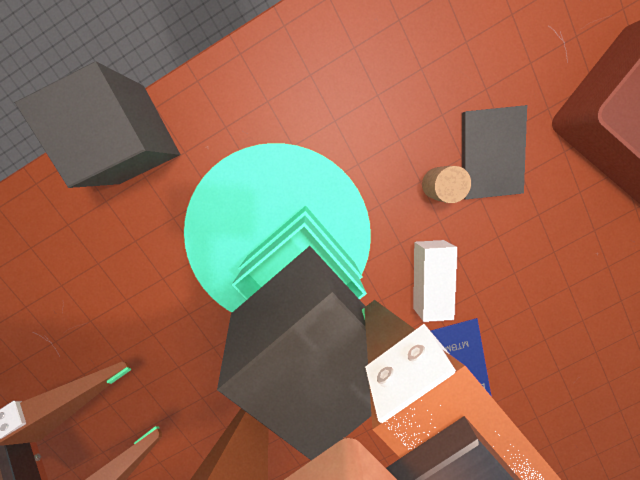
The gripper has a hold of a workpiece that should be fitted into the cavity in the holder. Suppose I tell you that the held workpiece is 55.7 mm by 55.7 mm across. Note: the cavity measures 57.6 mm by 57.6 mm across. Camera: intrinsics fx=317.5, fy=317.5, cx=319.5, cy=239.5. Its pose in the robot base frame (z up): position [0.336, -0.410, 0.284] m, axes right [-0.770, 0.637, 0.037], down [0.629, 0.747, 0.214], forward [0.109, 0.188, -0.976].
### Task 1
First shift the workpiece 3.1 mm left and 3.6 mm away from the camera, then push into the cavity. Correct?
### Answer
No. That move goes the wrong way. Tilt the workpiece's tail end 8.1° left and 3.6° towards the camera, pivoting on its leading end. Move the workpiece 3.1 mm left and 3.6 mm towards the camera. Then push it straight in.
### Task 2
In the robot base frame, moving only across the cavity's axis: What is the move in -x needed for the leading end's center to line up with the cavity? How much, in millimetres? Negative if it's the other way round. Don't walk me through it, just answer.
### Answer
0.1
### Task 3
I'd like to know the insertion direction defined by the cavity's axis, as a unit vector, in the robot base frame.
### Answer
[0.00, 0.00, -1.00]
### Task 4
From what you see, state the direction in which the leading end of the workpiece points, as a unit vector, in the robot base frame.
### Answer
[0.06, -0.14, -0.99]
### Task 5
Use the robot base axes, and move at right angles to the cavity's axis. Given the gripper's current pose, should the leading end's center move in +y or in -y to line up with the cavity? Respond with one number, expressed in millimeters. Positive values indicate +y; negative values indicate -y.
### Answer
-4.8
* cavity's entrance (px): (299, 289)
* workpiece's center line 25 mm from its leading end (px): (310, 337)
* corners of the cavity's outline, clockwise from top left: (234, 285), (304, 226), (363, 293), (295, 347)
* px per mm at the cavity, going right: 1.6
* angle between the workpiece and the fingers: 9.8°
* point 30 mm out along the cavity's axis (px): (298, 310)
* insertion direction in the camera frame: [-0.04, -0.21, 0.98]
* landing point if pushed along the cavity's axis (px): (304, 295)
